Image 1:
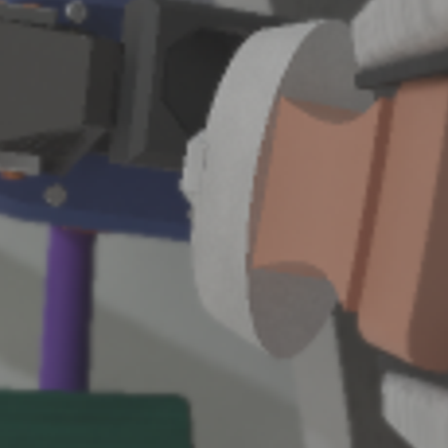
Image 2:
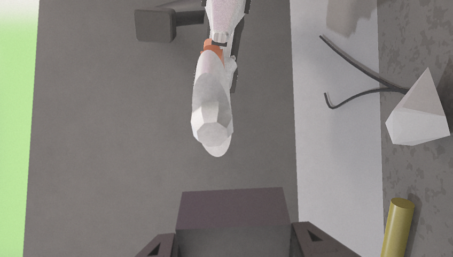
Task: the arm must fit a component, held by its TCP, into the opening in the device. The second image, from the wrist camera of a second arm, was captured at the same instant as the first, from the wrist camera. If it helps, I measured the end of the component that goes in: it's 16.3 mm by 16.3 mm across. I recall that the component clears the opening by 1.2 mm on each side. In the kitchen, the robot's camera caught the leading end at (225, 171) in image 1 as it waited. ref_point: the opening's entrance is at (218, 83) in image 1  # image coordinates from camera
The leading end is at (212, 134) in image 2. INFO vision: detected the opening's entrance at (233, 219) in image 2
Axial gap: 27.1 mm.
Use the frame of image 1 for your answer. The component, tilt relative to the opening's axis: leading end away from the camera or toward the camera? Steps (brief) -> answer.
Leading end at (225, 171)
50 mm back along its center line: (365, 201)
If it were straight, that would be at (379, 171)
The difference has a component of 16.7 px toward the camera
At about 7.9 px/mm, that's 16.7 / 7.9 = 2.1 mm
Its tail end leans asin(2.1 / 50) = 2° that way, so its leading end points away from the camera
So: away

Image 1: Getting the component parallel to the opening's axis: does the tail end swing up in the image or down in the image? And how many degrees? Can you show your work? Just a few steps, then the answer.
Leading end at (225, 171)
50 mm back along its center line: (365, 201)
If it were straight, that would be at (379, 171)
The difference has a component of 28.5 px down in the image
At about 9.25 px/mm, that's 28.5 / 9.25 = 3.1 mm
Its tail end leans asin(3.1 / 50) = 4° that way, so its leading end points up in the image
So: up, 4°

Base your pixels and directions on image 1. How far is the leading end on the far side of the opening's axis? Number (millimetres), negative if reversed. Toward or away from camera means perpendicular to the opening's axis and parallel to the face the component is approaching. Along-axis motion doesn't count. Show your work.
Image 1: leading end at (225, 171), opening at (218, 83)
Image 2: leading end at (212, 134), opening at (233, 219)
Let g be the gap along the axis, d the offset away from image 1's camera, and s the offset downward in image 1
s ≈ 14.2 mm
In image 1 it looks -1.9 mm out along the axis: 0.35 g + 0.93 d - 0.09 s = -1.9
In image 2 it looks 31.1 mm out along the axis: 0.76 g - 0.14 d + 0.64 s = 31.1
Solving: g = 27.0 mm, d = -10.8 mm
So: -10.8
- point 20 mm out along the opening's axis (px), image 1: (260, 73)
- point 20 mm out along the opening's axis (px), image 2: (232, 178)
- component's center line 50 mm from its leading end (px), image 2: (213, 77)
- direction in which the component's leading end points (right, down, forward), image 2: [0.03, 0.58, -0.81]
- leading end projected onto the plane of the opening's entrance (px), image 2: (208, 183)
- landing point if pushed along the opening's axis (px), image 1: (172, 171)
